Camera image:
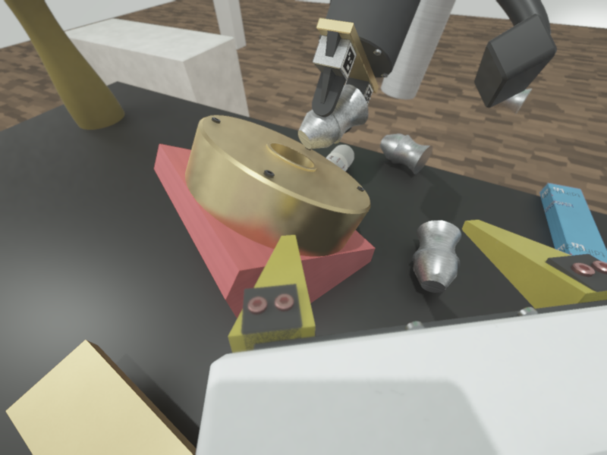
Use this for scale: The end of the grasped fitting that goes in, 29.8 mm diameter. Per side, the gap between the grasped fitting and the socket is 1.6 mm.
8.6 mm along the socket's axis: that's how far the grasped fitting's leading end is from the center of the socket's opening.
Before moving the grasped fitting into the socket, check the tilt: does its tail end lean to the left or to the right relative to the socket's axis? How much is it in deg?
right, 28 deg
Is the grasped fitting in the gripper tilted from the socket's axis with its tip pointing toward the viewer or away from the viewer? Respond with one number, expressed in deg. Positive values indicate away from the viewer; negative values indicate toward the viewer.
-35
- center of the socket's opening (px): (292, 155)
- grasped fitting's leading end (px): (304, 139)
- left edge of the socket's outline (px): (271, 143)
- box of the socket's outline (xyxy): [270, 143, 313, 167]
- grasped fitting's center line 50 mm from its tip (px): (352, 106)
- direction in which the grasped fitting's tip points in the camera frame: [-0.77, 0.60, -0.20]
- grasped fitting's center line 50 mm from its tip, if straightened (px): (336, 71)
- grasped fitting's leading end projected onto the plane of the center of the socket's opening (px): (299, 149)
